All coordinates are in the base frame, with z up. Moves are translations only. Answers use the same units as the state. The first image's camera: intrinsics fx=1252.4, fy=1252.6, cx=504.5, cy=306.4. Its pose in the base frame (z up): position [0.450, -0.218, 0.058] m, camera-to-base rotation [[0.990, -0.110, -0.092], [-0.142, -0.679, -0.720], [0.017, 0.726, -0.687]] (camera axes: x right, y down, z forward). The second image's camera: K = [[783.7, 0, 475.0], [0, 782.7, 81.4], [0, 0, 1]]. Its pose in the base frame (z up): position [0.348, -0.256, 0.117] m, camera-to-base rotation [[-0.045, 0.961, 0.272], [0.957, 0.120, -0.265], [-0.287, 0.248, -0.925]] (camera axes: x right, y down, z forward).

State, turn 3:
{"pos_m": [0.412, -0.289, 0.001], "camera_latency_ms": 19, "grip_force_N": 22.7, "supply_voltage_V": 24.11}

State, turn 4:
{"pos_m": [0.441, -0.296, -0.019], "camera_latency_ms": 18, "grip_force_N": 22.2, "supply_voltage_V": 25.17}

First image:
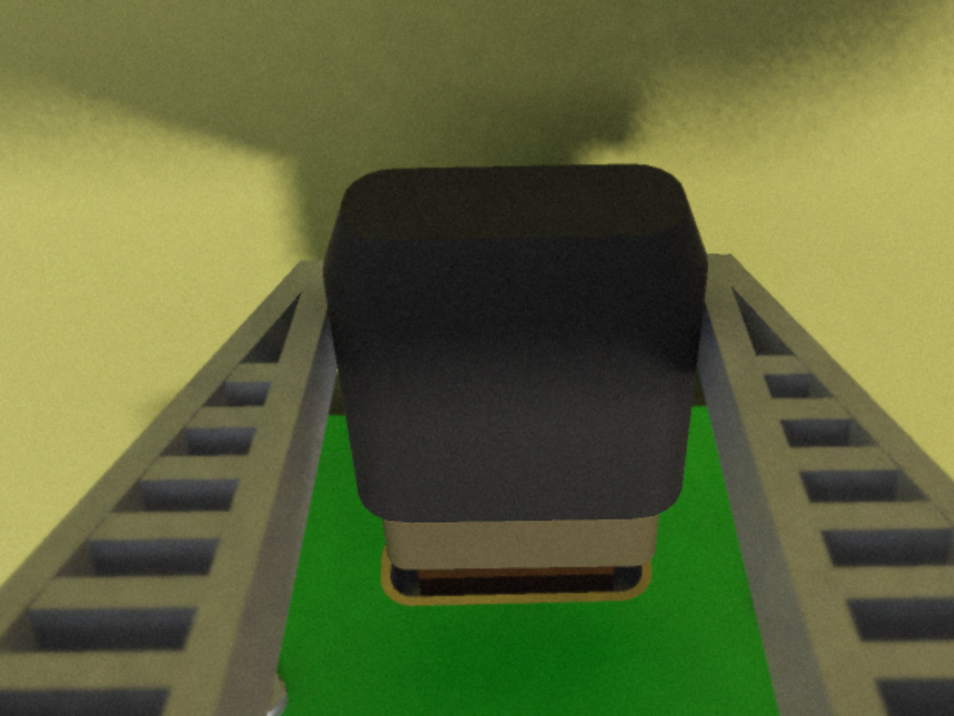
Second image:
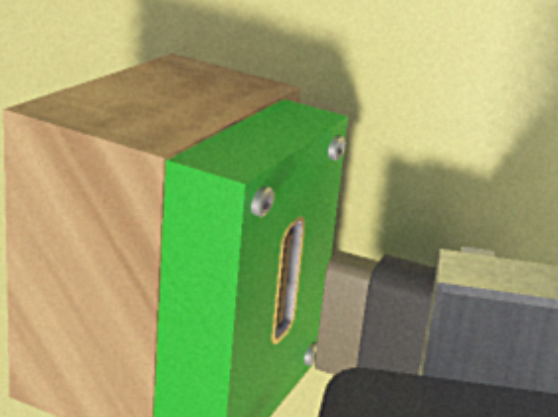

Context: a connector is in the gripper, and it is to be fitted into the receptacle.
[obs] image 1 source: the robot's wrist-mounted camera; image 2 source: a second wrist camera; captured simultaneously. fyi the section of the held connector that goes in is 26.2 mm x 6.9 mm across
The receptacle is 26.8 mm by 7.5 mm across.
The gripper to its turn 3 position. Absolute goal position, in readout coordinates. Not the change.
[0.412, -0.289, 0.001]
